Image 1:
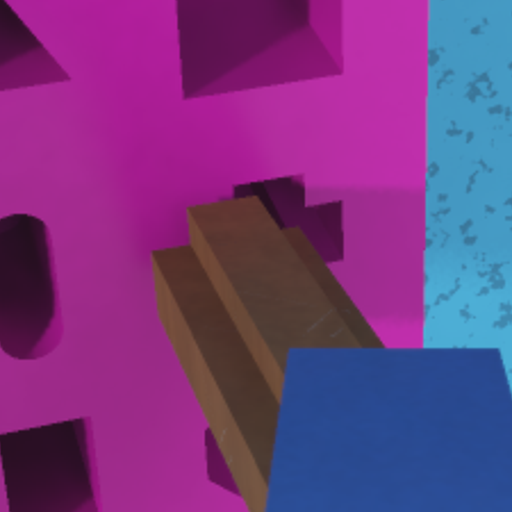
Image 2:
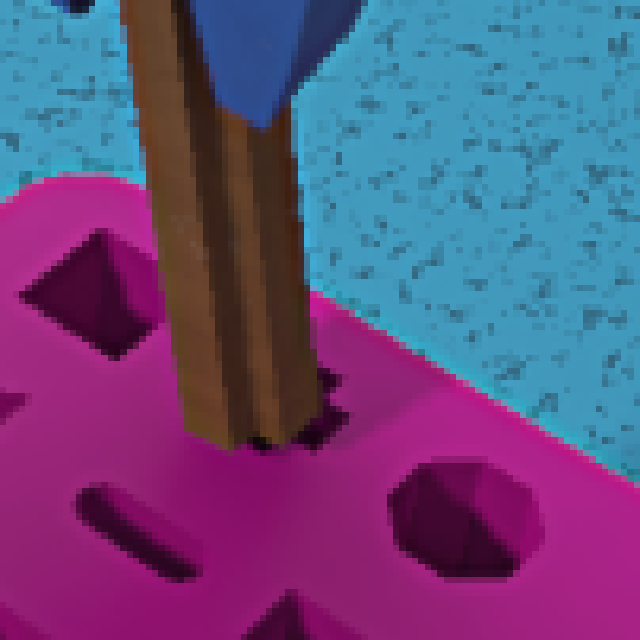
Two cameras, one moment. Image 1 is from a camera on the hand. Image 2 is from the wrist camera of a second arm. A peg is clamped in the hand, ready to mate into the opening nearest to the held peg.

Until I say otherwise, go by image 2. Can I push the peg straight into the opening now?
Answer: No. Swing the peg's tail end 9° right and 5° closer to the camera, pivoting on its tip. Shift the peg 3 mm right and 4 mm farther from the camera. Then push it straight in.
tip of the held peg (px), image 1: (228, 271)
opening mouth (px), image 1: (271, 243)
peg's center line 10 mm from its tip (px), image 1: (254, 315)
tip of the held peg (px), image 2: (250, 403)
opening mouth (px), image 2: (280, 401)
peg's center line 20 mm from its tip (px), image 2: (231, 252)
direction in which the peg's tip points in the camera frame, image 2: [0.13, 0.71, 0.69]
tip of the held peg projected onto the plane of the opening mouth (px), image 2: (247, 426)
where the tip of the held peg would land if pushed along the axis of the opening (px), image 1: (218, 249)
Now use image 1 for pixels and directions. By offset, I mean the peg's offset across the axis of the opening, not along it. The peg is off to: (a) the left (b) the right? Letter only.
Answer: a
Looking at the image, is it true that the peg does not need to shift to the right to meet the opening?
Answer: No
